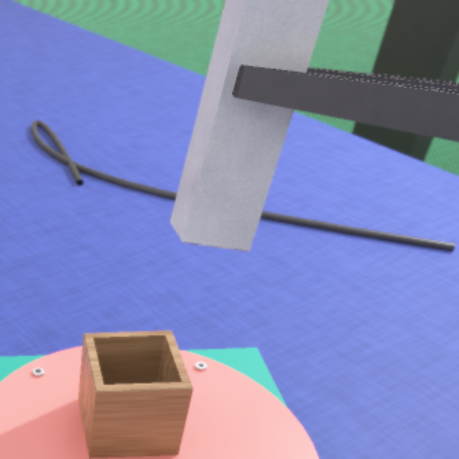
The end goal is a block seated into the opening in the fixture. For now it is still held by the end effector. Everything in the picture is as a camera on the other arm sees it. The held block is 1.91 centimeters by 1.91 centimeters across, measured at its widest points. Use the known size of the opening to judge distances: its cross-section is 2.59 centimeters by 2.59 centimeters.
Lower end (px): [207, 237]
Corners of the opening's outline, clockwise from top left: [93, 337], [165, 335], [182, 381], [103, 384]
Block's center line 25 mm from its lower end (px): [233, 147]
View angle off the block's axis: 76.0°
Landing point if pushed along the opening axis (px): [180, 369]

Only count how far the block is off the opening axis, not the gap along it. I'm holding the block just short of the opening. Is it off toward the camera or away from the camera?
It's off toward the camera.

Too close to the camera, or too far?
Too close.

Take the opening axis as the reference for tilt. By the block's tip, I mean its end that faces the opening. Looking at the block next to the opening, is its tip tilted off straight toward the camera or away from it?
Its tip is tilted off toward the camera.

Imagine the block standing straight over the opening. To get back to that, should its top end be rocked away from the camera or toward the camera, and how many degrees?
Toward the camera, 13.5 degrees.

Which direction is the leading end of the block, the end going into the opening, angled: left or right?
left

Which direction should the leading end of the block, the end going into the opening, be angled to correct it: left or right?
right

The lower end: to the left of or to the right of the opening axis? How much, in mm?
15.3 mm right
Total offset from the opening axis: 15.5 mm
